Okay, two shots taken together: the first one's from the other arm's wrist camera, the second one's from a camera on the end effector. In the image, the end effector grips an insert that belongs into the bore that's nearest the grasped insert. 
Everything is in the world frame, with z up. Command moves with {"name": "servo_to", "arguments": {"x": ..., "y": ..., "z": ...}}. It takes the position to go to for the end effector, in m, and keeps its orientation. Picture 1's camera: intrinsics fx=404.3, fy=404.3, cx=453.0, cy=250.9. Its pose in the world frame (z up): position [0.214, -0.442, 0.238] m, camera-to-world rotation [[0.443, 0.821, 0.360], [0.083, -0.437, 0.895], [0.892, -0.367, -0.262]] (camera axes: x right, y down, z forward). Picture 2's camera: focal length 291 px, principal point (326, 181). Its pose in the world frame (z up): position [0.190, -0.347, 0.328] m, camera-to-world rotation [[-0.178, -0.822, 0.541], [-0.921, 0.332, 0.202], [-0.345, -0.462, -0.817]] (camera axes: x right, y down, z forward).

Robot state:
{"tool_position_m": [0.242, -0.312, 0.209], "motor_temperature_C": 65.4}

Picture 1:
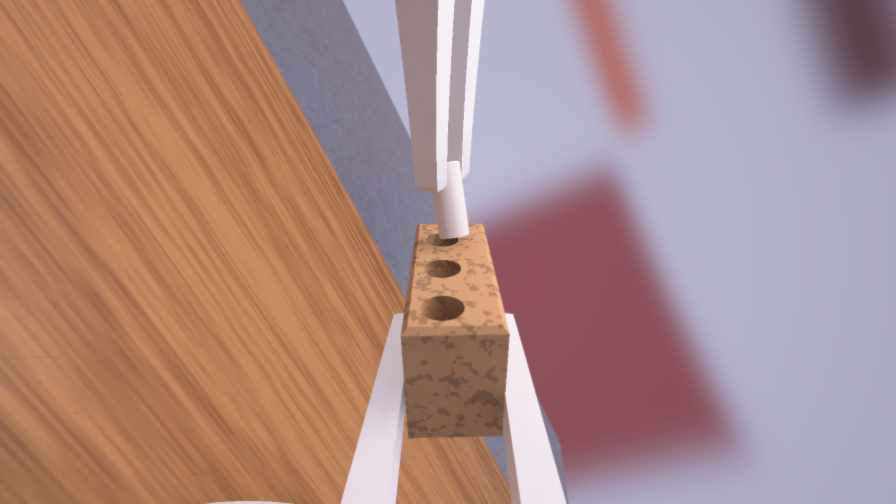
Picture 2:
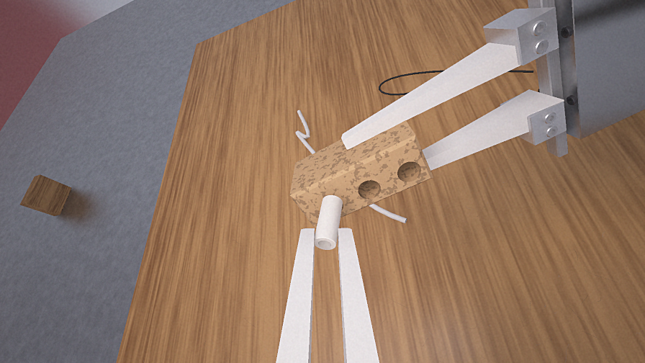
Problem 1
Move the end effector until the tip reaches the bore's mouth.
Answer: {"name": "servo_to", "arguments": {"x": 0.242, "y": -0.310, "z": 0.204}}

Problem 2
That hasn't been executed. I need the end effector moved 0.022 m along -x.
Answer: {"name": "servo_to", "arguments": {"x": 0.220, "y": -0.312, "z": 0.209}}

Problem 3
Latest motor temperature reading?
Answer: 65.4 C
